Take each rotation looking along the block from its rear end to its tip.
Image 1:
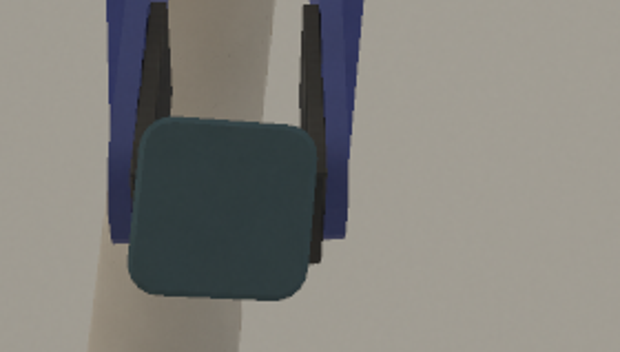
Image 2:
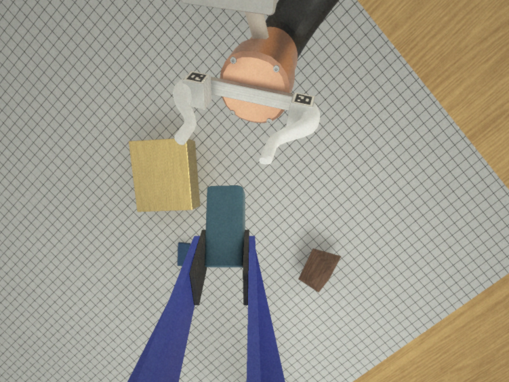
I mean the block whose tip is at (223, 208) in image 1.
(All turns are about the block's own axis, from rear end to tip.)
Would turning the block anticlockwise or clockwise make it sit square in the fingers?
Clockwise

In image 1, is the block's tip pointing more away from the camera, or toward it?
Toward

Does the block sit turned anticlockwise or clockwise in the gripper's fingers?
Anticlockwise
